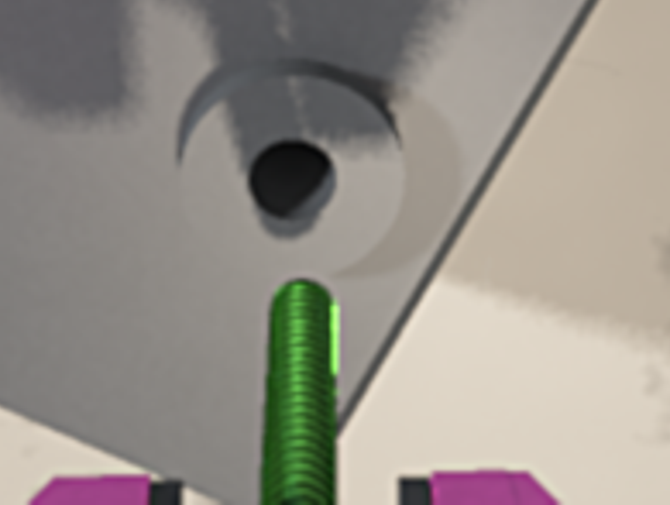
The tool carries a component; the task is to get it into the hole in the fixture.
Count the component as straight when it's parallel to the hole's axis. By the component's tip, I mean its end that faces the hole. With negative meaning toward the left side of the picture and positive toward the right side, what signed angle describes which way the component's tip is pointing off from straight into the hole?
+2°
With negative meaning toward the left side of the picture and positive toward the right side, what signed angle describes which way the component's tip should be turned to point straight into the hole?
-2°
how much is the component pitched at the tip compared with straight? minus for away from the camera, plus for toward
-3°
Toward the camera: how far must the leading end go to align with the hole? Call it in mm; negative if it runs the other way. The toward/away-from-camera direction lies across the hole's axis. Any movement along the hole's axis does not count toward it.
+5.1
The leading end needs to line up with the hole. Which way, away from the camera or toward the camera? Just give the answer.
toward
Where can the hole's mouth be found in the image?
(292, 179)
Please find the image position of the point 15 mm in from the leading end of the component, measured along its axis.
(299, 464)
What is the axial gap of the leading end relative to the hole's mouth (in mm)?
5.8 mm
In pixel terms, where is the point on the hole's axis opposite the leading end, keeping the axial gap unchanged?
(294, 229)
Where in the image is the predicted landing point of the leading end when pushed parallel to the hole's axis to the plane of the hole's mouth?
(299, 253)
